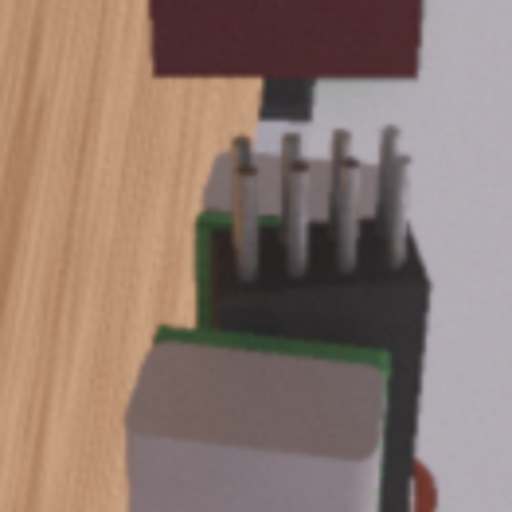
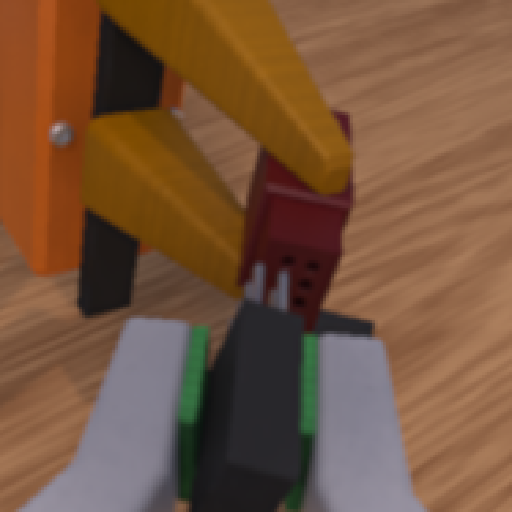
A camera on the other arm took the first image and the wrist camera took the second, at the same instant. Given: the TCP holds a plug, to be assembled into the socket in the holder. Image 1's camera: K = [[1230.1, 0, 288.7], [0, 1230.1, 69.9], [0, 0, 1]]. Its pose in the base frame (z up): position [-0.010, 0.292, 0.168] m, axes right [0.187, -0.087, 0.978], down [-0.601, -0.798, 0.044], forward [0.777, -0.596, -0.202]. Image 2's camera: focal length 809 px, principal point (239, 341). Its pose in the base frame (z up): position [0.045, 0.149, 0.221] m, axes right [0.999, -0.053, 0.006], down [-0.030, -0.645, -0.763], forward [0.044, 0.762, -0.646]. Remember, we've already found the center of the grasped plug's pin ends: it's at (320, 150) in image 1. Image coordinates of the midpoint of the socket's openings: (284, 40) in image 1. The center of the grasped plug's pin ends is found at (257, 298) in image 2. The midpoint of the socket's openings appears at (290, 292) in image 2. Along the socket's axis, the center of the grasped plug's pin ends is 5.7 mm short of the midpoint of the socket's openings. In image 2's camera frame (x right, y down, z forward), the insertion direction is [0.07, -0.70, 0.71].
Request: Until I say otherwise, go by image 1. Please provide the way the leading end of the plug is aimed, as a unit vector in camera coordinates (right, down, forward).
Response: [0.02, -0.86, -0.51]
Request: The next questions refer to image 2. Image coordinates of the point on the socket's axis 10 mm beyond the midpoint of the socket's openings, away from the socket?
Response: (288, 340)
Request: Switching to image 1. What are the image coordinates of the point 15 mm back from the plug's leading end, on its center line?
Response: (314, 316)
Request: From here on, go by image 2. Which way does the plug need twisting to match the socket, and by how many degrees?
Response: Counterclockwise, 7.4°
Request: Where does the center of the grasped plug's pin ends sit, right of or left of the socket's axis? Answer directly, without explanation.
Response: Left
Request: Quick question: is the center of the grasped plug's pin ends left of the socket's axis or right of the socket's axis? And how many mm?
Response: Left, 4.6 mm
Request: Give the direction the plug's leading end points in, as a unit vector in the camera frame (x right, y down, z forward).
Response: [0.07, -0.70, 0.71]
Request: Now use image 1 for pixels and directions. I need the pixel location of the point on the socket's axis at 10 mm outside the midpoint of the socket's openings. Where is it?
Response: (283, 158)
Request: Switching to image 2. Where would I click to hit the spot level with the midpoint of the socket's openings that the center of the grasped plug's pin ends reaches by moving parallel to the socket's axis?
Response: (260, 272)
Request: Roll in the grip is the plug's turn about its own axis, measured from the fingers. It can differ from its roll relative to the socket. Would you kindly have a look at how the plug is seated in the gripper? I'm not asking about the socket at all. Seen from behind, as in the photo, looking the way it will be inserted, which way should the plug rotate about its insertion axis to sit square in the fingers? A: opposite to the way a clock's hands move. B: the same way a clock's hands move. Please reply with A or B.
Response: A
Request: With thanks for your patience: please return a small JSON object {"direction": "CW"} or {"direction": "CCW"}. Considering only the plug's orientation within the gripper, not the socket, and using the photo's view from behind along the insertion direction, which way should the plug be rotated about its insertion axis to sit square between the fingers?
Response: {"direction": "CCW"}
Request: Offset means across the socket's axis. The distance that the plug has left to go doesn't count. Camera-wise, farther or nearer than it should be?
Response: Nearer
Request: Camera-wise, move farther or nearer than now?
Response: Farther
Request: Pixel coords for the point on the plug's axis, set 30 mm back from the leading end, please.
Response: (242, 477)
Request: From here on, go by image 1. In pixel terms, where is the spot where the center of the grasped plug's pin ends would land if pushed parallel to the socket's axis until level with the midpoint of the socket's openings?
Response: (323, 78)
